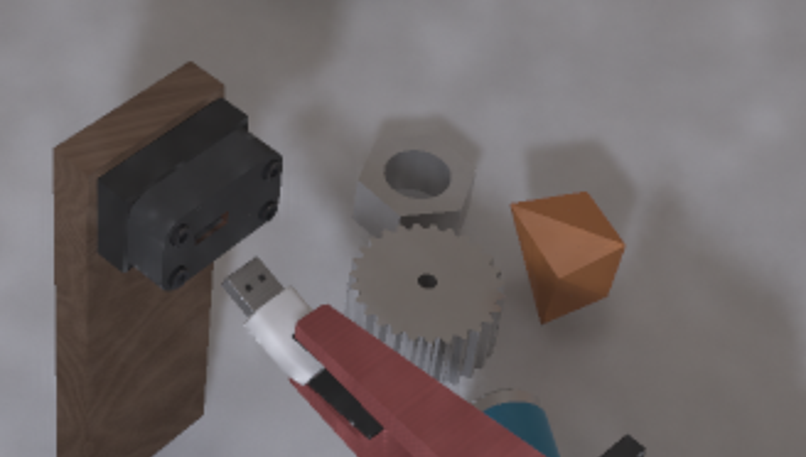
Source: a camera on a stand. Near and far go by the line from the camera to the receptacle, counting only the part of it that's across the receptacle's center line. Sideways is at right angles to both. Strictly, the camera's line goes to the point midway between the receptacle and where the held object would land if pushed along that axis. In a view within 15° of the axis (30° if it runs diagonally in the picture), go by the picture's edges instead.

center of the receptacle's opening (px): (211, 228)
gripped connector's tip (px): (239, 270)
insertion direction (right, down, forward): [-0.74, -0.46, 0.49]
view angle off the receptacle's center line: 62.8 deg
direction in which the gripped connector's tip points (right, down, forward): [-0.65, -0.72, 0.25]
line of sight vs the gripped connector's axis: 81.4 deg
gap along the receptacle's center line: 8.6 mm
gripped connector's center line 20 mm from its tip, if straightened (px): (293, 312)
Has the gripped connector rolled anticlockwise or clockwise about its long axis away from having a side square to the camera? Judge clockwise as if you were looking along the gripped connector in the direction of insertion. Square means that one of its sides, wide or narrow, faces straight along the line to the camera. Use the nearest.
clockwise
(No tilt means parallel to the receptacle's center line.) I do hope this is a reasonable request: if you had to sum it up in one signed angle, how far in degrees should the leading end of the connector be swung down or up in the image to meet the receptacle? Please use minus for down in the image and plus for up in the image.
-12.6°
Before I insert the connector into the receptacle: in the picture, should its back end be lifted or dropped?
Lifted
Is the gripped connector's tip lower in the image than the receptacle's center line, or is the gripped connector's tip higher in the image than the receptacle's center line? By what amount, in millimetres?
4.4 mm lower
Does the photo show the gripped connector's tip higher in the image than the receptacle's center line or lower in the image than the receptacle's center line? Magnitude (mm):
4.4 mm lower
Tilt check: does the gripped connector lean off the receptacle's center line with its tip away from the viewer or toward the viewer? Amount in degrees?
17.0 deg toward
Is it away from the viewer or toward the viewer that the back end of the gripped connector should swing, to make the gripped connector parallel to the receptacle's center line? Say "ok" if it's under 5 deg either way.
toward
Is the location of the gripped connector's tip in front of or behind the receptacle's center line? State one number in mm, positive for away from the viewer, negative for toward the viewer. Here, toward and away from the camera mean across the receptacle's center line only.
10.9
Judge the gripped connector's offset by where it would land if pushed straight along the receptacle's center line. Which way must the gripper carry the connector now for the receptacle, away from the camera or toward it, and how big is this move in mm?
Toward the camera, 10.9 mm.
